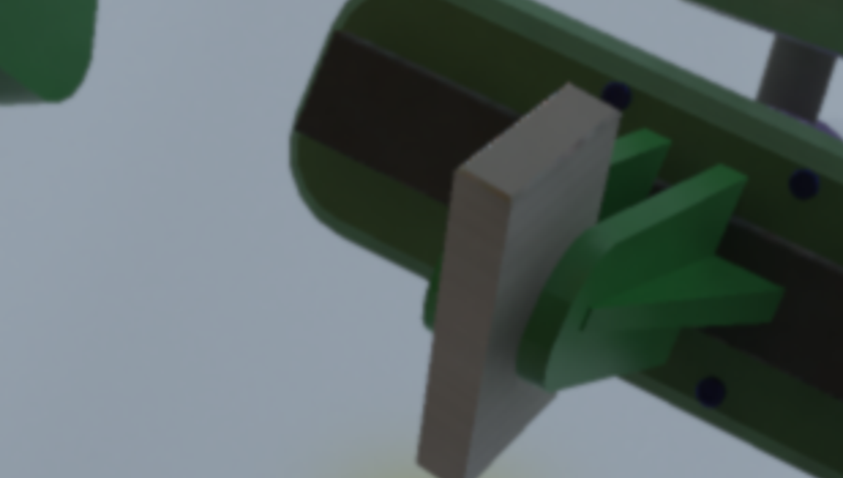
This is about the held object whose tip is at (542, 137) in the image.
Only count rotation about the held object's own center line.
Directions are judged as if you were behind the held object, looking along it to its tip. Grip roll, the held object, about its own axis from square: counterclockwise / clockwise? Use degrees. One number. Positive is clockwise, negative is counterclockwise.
-6

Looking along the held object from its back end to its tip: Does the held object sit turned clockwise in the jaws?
No

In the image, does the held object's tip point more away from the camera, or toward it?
Toward
